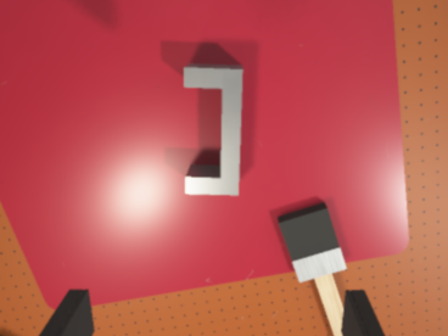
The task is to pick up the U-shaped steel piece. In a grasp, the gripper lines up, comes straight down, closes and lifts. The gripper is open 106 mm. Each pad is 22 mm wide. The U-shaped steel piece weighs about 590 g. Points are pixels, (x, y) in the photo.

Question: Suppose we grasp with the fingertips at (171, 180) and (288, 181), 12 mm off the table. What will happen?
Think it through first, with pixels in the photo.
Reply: Way in: clear.
The fingers overlap it by 17 mm from their tips.
Width at the pads: 47 mm
Once gripped, the pads press on it head-on.
Weight: about 590 g
Center of mass: (222, 130), 48 mm horizontally from the middle of where it's gripped
That's more twist than the pads can resist.
Answer: It swings in the fingers, since they grip too far from its center of mass.
